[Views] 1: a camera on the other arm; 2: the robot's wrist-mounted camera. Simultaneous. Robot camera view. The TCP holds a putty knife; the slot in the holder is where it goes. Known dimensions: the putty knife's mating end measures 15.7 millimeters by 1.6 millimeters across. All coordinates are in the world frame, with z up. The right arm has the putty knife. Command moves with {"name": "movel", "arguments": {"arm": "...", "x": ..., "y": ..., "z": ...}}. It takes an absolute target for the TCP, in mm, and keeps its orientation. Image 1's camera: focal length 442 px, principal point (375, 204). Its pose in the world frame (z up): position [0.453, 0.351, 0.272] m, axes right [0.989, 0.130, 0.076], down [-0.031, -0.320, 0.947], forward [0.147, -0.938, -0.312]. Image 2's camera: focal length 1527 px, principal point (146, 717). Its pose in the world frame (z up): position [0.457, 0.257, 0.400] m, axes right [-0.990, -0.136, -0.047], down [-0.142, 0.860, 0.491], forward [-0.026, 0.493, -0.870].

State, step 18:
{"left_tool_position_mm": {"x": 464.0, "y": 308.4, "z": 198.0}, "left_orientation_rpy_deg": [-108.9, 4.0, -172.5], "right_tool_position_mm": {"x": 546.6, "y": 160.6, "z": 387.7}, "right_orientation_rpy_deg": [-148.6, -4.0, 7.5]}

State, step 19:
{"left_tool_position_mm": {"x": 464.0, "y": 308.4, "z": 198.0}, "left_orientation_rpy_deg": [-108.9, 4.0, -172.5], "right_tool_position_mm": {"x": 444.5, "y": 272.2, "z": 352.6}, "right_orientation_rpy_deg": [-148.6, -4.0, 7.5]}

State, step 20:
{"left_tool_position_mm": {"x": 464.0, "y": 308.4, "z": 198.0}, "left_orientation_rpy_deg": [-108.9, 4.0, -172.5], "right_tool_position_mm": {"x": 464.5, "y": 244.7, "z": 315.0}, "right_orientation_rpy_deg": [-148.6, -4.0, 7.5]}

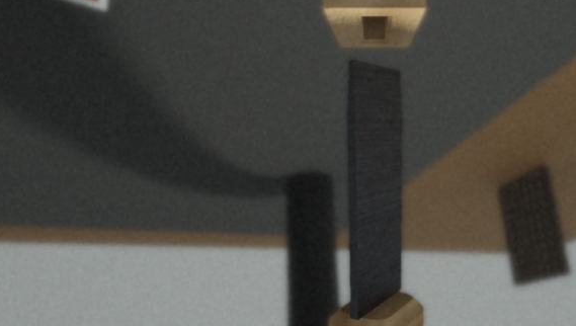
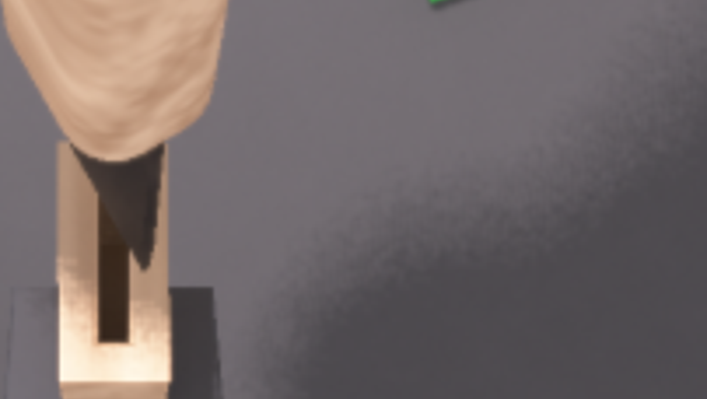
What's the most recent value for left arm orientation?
[-108.9, 4.0, -172.5]
